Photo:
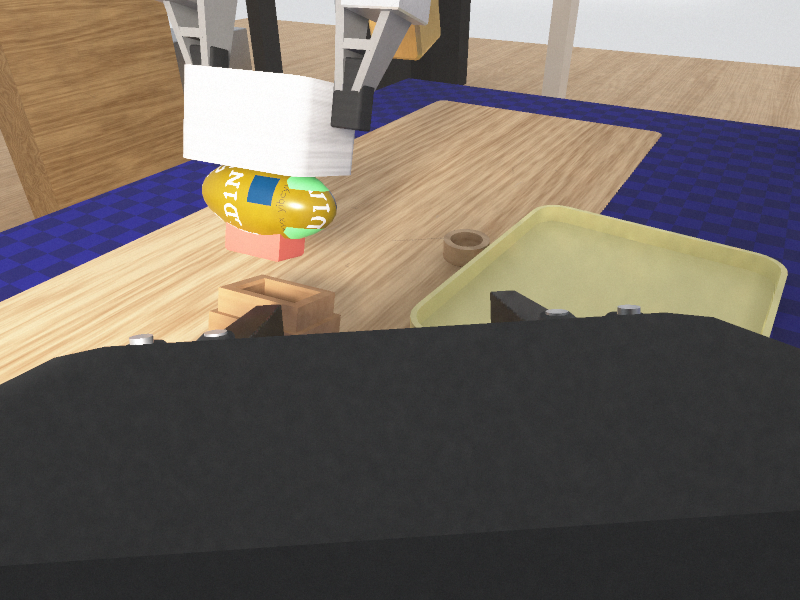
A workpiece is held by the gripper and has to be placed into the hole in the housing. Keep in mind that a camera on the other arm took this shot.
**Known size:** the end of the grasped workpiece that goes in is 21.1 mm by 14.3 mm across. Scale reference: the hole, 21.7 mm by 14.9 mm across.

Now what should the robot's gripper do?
Move the workpiece 5 mm right and 1 mm away from the camera. Then slide it straight in.

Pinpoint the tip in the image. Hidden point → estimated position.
[264, 252]

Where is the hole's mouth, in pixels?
[278, 289]

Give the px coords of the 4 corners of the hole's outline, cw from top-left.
[238, 287], [265, 279], [317, 292], [293, 301]

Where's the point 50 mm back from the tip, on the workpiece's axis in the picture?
[273, 94]

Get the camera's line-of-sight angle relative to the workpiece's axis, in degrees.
77°

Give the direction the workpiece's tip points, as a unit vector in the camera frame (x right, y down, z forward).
[-0.12, 0.95, 0.28]

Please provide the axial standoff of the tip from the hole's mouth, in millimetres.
13 mm

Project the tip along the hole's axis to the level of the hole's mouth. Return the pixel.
[262, 289]
